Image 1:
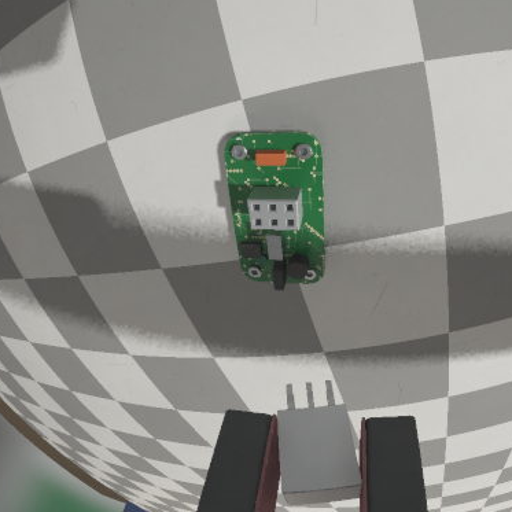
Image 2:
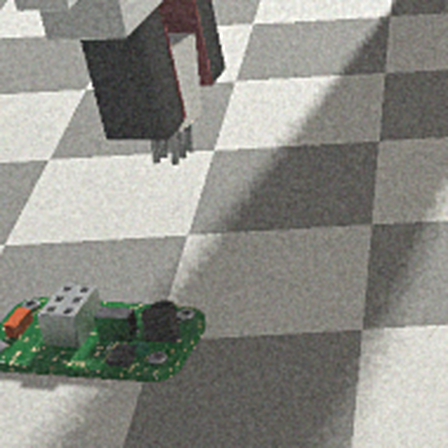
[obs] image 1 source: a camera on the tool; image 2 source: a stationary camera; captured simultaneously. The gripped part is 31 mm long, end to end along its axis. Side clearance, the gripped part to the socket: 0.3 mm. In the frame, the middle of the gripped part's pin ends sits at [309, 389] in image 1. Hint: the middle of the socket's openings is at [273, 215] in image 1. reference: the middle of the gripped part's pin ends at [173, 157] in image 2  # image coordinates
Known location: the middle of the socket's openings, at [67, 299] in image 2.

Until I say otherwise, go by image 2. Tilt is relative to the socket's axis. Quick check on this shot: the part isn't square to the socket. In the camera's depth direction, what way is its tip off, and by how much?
Toward the camera, 9°
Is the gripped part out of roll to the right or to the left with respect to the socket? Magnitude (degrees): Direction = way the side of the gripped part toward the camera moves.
1 degree right
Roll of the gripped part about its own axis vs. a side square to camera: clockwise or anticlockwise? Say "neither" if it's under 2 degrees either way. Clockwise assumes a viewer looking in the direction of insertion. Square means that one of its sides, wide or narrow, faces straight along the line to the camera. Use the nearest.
Clockwise
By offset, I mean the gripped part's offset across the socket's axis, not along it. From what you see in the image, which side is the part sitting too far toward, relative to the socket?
The right
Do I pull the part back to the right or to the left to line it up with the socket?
left
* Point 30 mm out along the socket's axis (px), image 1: [249, 277]
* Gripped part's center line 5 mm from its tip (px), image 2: [171, 138]
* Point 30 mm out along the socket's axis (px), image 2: [43, 202]
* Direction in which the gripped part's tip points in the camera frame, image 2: [0.01, 0.93, 0.36]
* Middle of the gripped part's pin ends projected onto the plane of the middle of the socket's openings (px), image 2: [196, 280]
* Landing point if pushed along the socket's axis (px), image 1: [318, 297]
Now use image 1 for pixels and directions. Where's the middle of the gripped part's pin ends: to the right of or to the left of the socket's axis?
Right
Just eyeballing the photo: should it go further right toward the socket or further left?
It should go further left.
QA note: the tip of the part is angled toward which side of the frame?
Left
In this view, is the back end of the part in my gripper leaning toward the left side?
No
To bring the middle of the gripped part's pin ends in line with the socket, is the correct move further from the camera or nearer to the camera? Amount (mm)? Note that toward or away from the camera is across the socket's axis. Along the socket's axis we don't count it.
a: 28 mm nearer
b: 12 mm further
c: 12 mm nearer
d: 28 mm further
a
